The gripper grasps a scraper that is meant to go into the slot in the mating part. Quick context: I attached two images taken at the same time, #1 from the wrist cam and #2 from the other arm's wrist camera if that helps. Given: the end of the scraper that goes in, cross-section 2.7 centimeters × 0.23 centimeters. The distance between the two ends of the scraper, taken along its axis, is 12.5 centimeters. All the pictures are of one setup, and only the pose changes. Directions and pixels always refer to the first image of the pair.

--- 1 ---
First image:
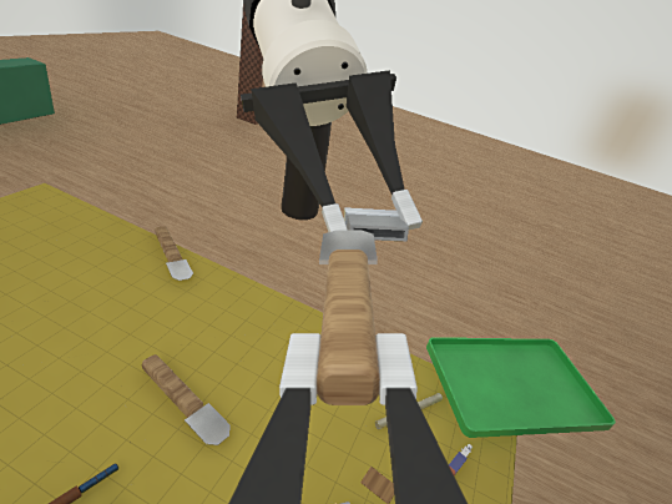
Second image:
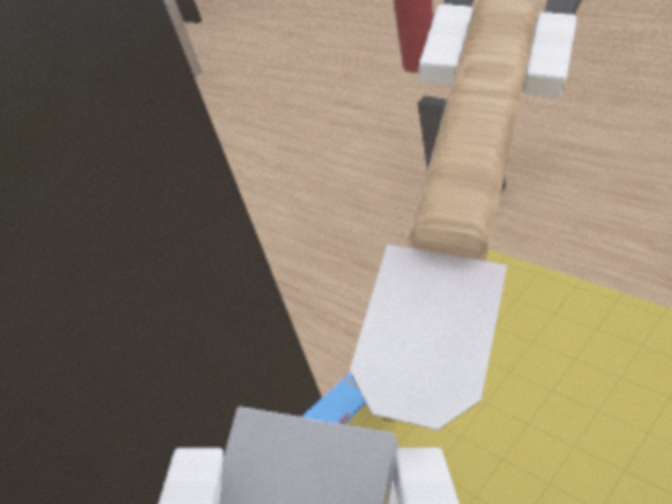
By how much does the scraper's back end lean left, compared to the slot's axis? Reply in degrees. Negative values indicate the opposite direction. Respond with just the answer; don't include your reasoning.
5

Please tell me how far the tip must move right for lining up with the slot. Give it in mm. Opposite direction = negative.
15.8

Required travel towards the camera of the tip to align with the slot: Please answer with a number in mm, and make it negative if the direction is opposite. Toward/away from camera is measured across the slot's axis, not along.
-8.2

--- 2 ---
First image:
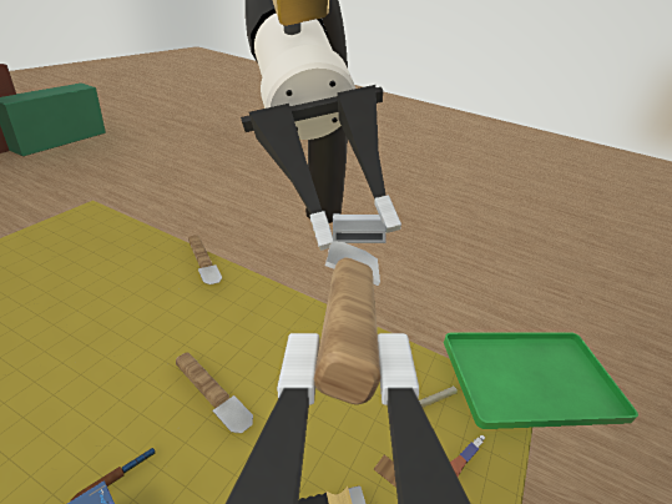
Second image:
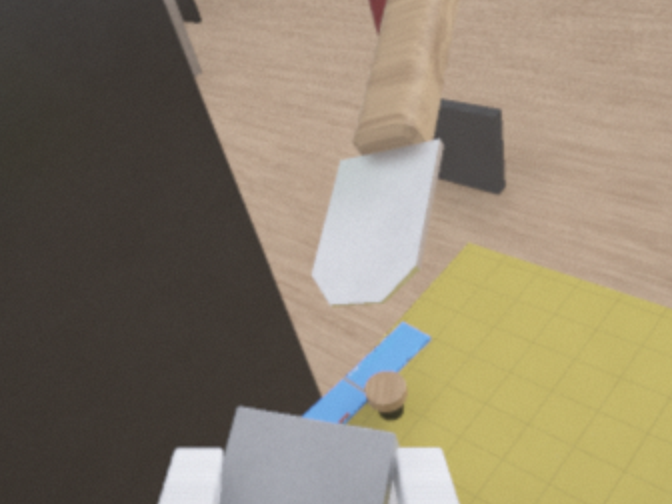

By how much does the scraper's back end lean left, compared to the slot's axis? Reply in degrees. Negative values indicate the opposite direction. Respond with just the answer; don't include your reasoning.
0

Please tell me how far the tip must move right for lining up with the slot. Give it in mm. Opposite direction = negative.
3.0

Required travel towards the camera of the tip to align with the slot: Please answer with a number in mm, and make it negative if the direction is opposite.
-1.7

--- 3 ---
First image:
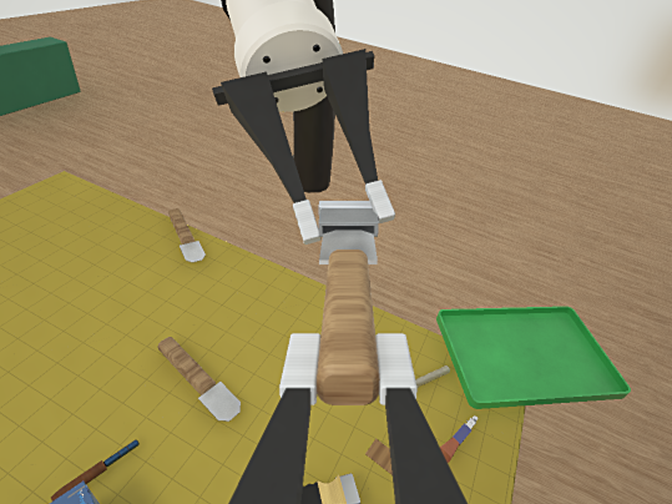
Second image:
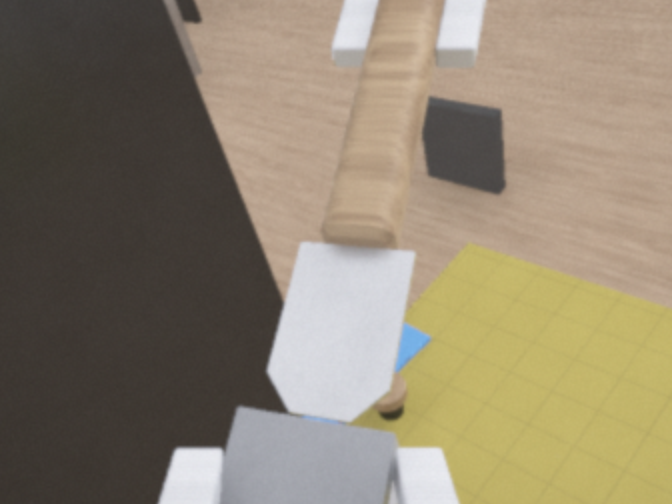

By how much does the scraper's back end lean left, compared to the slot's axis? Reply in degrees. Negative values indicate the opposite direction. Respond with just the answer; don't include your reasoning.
0

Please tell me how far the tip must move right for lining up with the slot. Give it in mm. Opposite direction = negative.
0.0

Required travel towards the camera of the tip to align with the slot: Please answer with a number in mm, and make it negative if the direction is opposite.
0.0

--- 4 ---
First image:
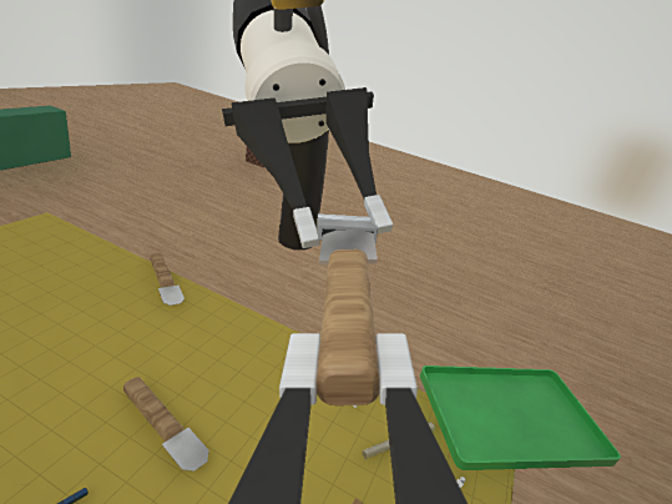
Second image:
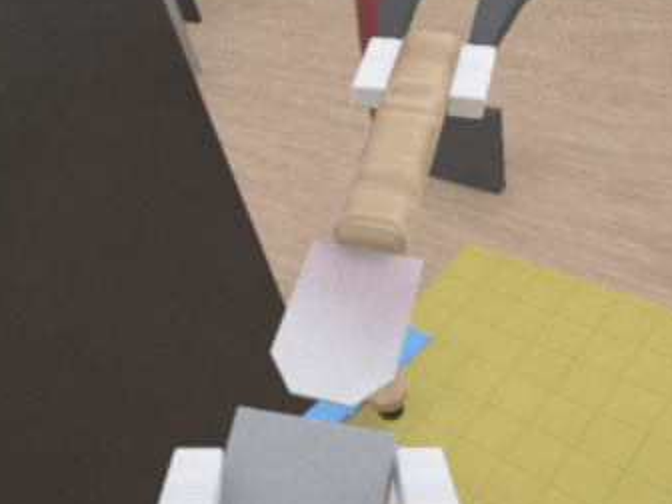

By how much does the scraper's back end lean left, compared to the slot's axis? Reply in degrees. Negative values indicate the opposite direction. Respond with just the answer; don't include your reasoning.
2

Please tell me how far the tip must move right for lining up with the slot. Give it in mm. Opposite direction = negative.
-0.1

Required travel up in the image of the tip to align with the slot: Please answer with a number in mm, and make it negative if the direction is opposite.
-2.6

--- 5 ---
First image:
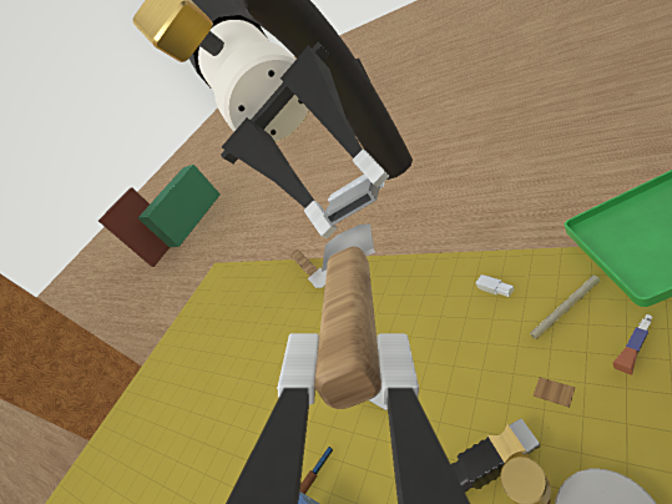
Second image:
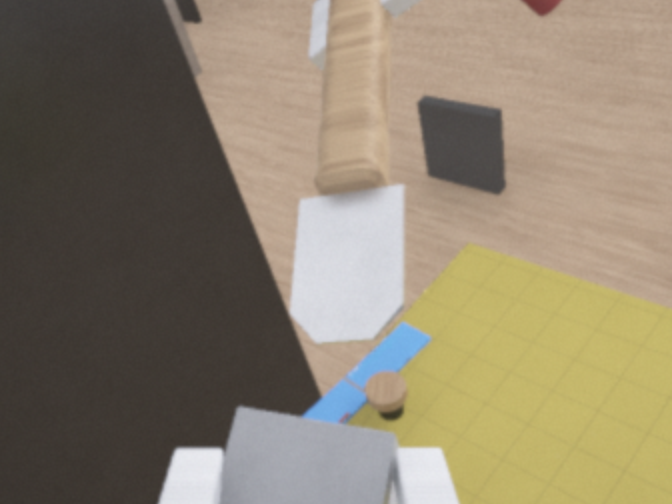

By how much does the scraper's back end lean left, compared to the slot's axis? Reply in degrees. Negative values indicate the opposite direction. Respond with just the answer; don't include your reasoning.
-7

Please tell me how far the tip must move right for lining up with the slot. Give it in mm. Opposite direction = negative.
-4.1

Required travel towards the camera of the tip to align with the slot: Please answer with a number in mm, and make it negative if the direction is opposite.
3.6
